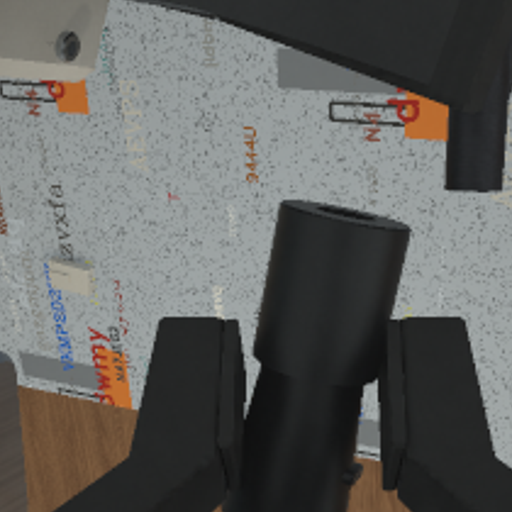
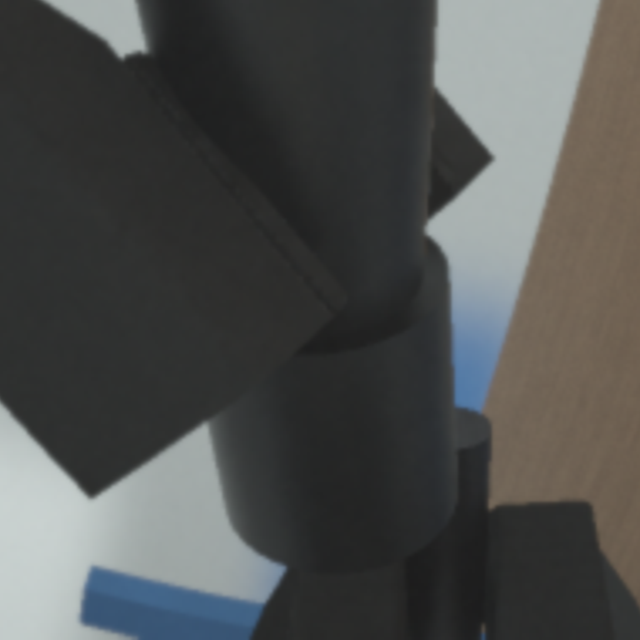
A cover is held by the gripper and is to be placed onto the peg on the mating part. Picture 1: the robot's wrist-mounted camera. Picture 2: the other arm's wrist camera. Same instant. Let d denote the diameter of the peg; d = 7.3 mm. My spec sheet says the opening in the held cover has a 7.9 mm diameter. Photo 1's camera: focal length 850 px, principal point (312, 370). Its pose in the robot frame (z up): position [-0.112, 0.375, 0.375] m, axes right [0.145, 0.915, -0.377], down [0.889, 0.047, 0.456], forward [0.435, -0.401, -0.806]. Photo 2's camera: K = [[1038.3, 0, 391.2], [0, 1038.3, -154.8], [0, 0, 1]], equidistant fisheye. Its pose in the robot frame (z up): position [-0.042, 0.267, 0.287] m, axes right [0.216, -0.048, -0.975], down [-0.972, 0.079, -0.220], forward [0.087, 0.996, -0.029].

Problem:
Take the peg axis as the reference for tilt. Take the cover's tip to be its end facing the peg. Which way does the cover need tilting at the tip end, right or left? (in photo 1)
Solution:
Left
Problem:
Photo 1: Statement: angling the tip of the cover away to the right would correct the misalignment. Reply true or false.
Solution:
false
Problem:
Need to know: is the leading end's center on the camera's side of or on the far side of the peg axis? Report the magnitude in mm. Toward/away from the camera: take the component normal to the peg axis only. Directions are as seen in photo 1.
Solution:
camera's side, 4.8 mm
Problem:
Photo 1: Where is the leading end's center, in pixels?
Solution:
(346, 213)
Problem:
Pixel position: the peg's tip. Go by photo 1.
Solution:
(473, 189)
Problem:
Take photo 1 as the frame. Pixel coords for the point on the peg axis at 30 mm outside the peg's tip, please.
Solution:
(459, 412)
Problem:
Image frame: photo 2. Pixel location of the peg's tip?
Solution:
(449, 426)
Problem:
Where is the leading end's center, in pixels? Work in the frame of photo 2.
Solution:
(341, 492)
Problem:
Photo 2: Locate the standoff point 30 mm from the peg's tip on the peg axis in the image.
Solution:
(455, 96)
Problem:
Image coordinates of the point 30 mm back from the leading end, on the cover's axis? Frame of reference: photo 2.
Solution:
(300, 134)
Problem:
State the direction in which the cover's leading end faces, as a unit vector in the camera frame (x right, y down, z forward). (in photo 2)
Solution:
[0.06, 0.98, 0.17]
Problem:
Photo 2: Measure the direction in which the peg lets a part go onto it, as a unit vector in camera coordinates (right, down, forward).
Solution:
[0.00, 1.00, 0.00]
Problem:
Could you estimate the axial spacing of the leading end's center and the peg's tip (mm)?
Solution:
2.9 mm
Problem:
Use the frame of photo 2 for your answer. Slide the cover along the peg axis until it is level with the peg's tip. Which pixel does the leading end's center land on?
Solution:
(341, 522)
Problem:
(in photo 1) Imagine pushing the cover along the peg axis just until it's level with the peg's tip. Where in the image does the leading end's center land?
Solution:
(346, 190)
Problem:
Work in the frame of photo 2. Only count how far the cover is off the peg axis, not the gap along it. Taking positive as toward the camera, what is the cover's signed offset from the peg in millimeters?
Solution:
+14.2 mm
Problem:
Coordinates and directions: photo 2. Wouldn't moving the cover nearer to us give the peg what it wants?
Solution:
No
